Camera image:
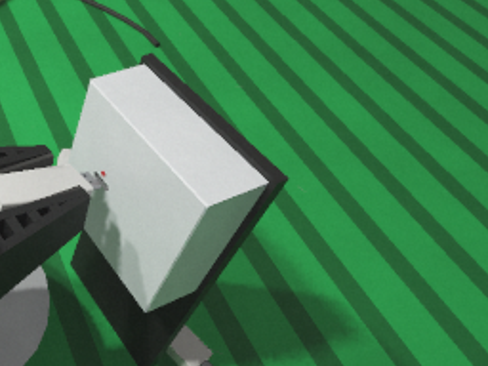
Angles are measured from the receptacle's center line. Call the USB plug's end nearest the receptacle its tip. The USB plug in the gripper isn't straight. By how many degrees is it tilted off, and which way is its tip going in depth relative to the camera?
12.8°, tip away from the camera
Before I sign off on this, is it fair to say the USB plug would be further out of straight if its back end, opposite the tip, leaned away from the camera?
No
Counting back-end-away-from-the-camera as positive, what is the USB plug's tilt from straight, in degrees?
-12.8 degrees
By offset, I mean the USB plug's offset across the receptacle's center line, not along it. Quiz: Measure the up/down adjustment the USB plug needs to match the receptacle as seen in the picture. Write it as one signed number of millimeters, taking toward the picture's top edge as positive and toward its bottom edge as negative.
-1.3 mm
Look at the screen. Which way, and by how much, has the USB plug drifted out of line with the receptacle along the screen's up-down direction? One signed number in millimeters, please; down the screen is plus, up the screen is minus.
-1.3 mm
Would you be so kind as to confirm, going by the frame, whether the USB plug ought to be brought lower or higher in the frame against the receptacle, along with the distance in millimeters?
Lower, 1.3 mm
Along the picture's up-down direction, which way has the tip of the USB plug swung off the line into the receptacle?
Downward
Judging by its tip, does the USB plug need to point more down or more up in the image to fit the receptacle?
up
